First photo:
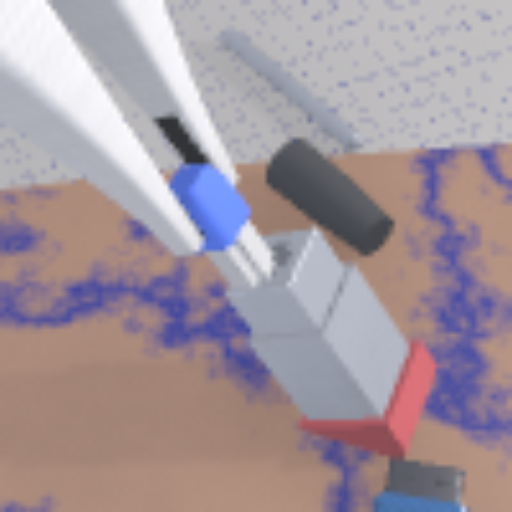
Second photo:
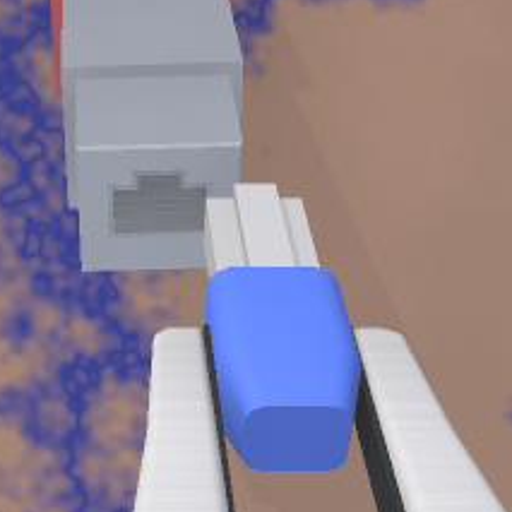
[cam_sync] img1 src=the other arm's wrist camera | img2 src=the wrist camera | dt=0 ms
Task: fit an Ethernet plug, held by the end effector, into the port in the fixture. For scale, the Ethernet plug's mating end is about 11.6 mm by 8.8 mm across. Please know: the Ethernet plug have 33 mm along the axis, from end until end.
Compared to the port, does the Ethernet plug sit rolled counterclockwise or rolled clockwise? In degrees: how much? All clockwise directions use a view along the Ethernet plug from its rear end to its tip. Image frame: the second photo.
clockwise, 2 degrees

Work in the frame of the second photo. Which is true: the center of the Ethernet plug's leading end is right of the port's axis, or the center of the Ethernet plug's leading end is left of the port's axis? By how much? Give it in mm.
right, 11.3 mm

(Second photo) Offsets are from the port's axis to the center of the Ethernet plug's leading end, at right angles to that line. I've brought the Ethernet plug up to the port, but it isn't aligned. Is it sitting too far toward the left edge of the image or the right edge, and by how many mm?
The right edge, 11.3 mm

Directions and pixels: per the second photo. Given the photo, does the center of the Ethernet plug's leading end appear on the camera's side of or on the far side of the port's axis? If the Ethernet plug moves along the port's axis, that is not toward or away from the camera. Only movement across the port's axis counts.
camera's side

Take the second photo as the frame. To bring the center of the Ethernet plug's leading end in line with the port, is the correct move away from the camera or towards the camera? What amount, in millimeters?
away, 2.3 mm
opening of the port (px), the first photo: [270, 260]
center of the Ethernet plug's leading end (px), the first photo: [254, 273]
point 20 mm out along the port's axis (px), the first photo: [230, 206]
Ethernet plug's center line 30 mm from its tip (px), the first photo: [190, 187]
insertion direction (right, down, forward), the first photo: [0.52, 0.60, 0.61]
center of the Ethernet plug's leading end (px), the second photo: [251, 218]
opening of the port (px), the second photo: [159, 210]
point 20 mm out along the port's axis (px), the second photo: [170, 324]
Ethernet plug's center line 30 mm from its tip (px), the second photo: [291, 415]
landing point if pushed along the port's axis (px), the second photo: [244, 185]
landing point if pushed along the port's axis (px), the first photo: [267, 290]

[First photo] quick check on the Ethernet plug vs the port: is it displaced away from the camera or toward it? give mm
toward the camera, 10.3 mm

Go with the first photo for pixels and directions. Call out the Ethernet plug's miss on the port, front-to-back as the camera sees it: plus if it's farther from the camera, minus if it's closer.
-10.3 mm
